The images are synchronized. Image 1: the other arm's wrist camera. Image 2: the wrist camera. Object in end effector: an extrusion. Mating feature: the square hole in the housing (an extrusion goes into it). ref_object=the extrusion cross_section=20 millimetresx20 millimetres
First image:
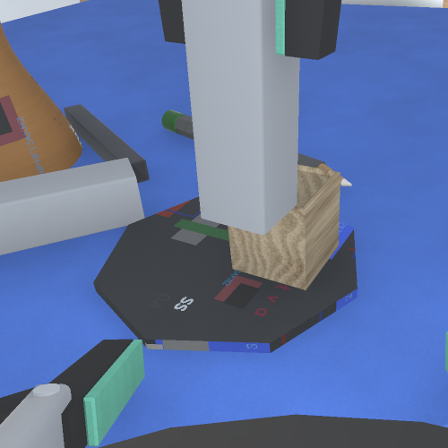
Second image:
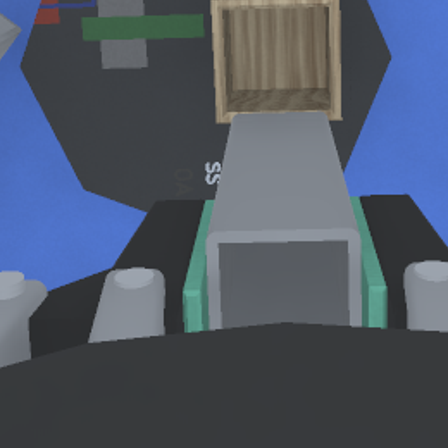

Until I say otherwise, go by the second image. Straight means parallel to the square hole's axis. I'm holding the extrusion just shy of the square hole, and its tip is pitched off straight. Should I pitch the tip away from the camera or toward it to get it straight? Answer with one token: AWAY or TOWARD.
TOWARD
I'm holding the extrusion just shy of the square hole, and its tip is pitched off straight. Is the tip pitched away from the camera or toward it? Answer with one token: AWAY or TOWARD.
AWAY
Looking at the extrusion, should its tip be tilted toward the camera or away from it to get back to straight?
toward
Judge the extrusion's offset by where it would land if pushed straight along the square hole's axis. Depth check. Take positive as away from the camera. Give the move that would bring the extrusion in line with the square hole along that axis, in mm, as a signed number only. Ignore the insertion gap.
-20.7
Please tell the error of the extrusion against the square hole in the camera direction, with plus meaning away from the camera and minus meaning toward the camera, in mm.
+20.7 mm
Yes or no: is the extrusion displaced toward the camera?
No
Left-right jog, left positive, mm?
1.7 mm
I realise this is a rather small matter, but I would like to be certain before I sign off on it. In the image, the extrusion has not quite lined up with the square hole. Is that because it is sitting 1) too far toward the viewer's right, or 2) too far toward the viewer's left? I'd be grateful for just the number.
1
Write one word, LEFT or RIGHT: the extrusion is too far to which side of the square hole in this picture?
RIGHT
